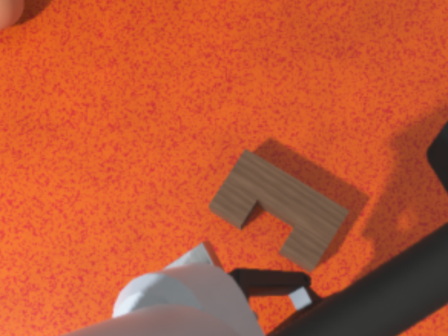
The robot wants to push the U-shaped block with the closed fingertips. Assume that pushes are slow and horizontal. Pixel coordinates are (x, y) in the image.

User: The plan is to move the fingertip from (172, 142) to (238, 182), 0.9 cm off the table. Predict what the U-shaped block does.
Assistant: It slides along with almost no turn.
